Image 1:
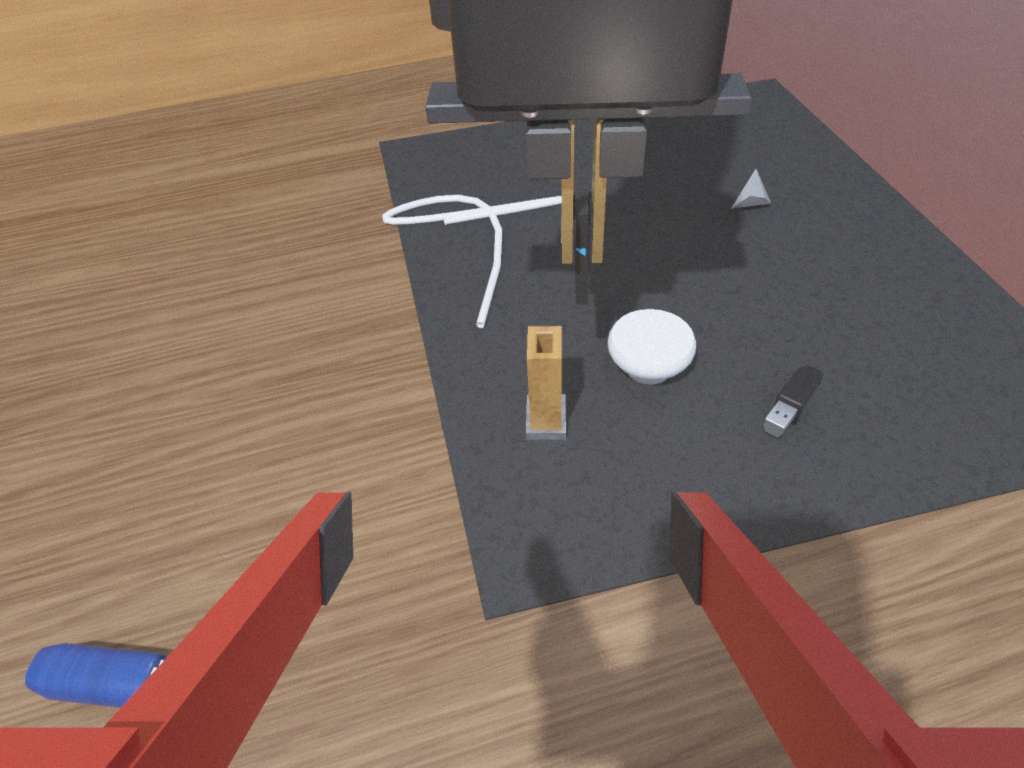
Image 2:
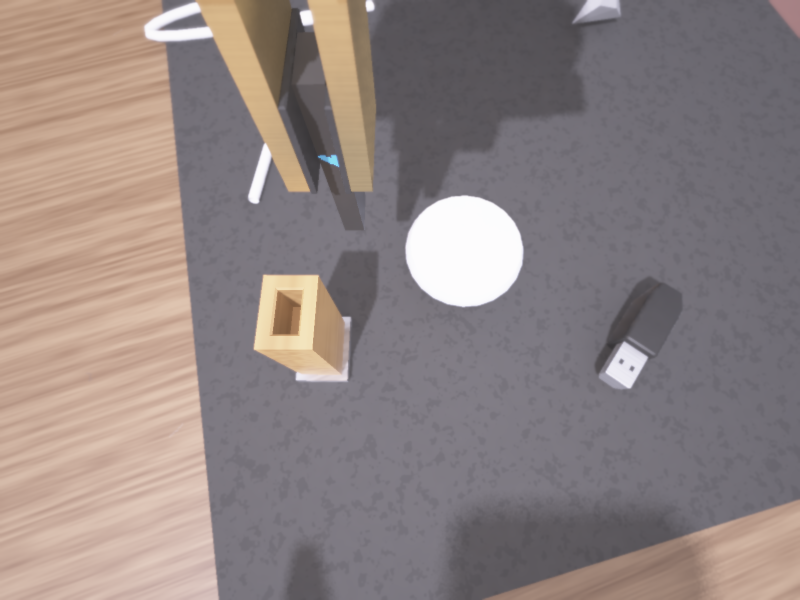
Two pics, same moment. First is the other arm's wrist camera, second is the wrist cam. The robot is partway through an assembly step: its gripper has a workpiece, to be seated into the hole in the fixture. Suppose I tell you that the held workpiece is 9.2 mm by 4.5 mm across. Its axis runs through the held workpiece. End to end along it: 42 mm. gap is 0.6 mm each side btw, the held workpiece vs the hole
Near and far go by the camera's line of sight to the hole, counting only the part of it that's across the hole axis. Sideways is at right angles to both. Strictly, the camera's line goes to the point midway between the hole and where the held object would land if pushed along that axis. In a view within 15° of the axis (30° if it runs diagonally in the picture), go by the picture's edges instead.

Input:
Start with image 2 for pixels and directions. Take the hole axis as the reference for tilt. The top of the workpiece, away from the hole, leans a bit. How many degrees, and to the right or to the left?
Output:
1.9° to the left
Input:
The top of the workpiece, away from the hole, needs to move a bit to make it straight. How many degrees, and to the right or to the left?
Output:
1.9° to the right
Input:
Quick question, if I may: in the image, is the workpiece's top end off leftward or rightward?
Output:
It is off 1.9° leftward.
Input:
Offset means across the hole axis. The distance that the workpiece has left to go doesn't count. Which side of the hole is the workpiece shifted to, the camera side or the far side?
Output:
The far side, 15 mm.
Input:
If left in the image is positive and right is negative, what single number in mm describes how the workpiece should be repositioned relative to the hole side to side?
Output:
+24 mm
